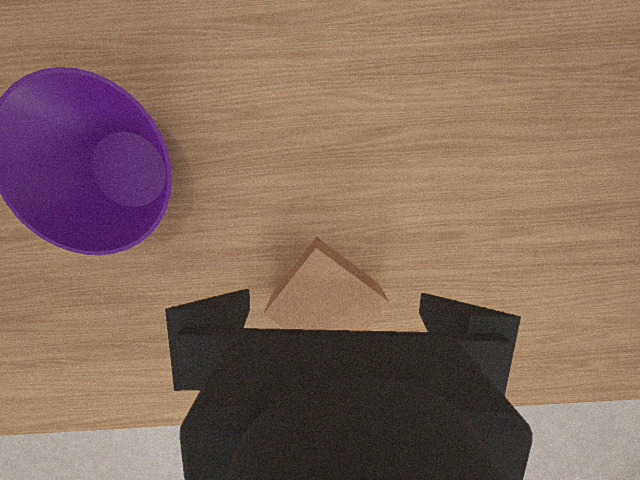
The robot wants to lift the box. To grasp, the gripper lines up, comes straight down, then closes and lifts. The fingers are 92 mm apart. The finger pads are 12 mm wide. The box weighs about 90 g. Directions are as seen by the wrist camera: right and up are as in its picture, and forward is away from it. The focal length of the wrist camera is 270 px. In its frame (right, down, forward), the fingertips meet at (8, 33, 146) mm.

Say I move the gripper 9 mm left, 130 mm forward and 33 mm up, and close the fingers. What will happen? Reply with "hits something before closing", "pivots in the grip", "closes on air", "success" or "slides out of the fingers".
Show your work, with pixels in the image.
Open fingertips: (274, 239) and (364, 241)
Their height above the table: 18 mm
Way in: clear.
The fingers overlap it by 31 mm from their tips.
They meet a corner or a slope.
That's too steep for friction to hold.
Answer: slides out of the fingers
